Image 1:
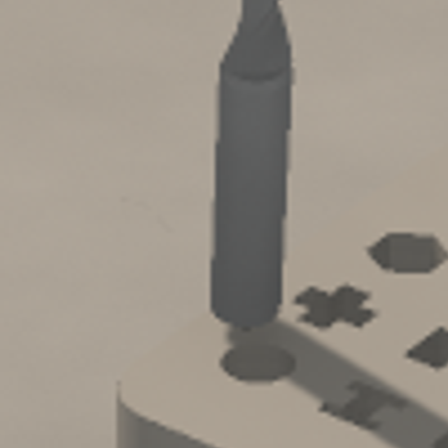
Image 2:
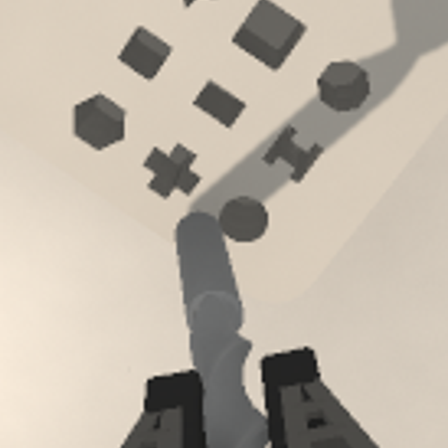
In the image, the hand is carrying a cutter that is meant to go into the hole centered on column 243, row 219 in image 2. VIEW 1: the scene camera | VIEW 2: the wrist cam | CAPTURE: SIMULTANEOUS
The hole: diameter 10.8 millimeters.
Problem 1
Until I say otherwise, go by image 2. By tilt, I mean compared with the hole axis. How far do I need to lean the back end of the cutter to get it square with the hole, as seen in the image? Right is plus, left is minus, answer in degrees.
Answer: -9°
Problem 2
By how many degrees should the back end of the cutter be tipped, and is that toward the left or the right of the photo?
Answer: 9°, toward the left.
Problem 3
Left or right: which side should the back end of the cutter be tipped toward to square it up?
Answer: Left
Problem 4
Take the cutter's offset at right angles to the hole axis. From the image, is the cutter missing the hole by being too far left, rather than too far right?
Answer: Yes
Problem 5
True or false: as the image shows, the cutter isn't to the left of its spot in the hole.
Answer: False
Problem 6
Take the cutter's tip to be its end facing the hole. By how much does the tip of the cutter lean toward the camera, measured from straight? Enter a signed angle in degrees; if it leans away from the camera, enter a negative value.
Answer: -3°
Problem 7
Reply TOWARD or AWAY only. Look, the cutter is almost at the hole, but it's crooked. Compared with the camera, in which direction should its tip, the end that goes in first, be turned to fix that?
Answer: TOWARD
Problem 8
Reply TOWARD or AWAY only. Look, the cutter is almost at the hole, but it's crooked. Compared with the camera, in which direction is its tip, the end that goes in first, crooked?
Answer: AWAY
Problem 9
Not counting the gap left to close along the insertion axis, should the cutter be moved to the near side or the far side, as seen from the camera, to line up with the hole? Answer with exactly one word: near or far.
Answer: near
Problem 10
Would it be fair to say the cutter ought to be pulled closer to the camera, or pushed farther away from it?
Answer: pulled
